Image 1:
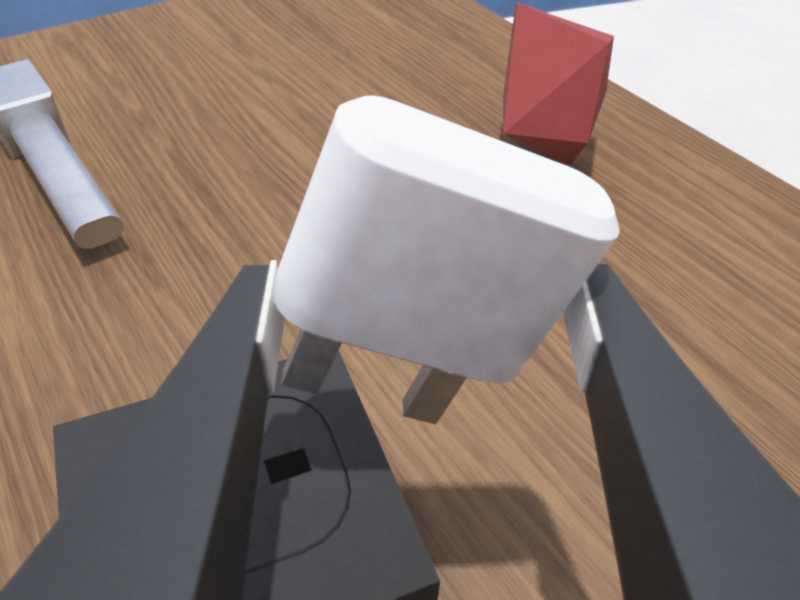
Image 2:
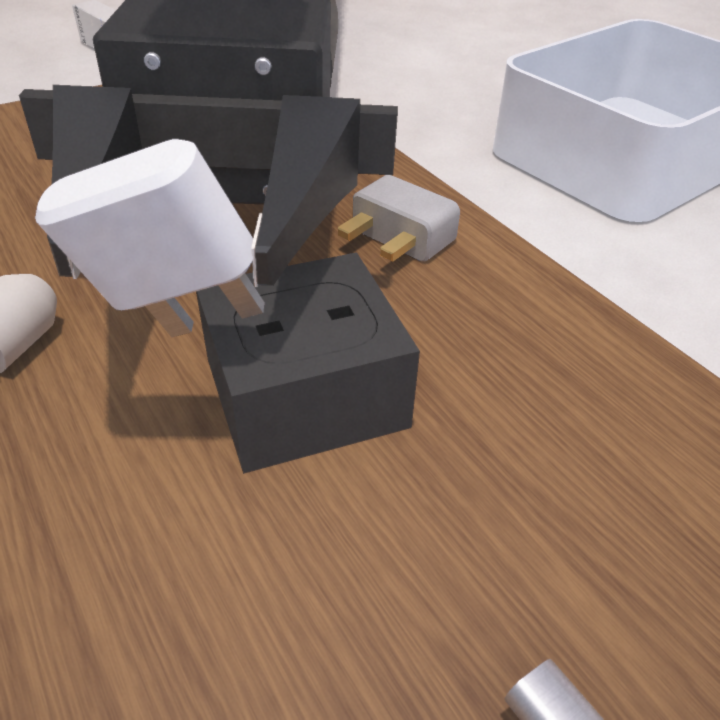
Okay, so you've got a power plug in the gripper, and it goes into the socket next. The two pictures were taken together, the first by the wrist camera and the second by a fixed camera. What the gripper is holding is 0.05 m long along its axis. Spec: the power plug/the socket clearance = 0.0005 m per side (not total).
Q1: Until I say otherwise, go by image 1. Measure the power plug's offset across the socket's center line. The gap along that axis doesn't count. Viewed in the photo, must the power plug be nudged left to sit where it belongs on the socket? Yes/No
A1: Yes

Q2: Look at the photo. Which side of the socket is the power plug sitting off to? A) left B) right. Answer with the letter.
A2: B

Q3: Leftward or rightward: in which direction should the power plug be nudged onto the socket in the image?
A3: Leftward

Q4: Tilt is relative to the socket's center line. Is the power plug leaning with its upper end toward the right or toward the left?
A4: Its upper end is leaning toward the right.

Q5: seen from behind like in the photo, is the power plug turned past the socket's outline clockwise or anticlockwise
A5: clockwise

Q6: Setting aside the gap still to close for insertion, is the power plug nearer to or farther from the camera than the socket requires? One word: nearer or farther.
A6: farther

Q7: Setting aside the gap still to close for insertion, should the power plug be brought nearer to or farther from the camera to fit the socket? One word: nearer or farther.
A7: nearer

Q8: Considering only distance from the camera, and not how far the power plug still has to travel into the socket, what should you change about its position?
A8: Move it closer to the camera
